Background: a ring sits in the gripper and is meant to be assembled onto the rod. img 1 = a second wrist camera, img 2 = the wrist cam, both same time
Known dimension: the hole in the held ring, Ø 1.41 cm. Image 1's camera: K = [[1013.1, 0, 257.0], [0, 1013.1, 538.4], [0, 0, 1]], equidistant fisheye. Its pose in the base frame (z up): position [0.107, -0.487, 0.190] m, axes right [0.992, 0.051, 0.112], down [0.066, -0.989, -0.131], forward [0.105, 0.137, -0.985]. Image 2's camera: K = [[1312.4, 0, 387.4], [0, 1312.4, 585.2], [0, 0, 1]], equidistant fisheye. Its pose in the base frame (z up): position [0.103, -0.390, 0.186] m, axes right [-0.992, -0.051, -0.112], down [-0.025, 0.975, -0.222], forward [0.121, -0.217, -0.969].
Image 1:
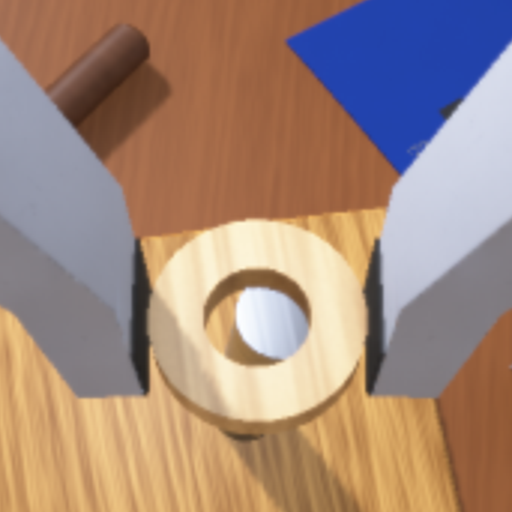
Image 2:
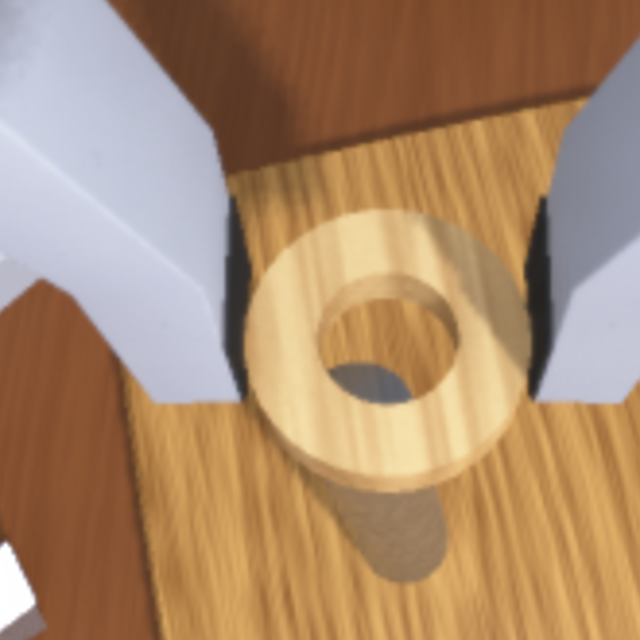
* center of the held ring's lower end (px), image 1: (257, 335)
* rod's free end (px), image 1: (281, 316)
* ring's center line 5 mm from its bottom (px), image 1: (257, 321)
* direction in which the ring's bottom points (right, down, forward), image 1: [0.00, 0.18, 0.98]
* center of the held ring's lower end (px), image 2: (387, 360)
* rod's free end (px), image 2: (356, 416)
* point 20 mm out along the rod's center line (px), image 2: (326, 341)
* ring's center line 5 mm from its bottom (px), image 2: (387, 343)
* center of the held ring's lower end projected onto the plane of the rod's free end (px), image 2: (392, 376)
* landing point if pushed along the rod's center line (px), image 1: (253, 345)
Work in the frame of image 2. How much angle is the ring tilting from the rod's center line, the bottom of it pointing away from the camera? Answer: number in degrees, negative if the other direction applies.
+5
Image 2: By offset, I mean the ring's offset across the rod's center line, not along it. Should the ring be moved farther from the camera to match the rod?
No
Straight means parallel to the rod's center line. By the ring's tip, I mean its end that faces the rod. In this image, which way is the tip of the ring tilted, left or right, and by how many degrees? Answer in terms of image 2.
Left, 5 degrees
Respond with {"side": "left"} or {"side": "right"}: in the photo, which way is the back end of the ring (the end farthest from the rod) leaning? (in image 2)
{"side": "right"}
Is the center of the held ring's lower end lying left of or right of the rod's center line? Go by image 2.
right
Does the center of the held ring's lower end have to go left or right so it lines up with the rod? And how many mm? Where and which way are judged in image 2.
5.0 mm left
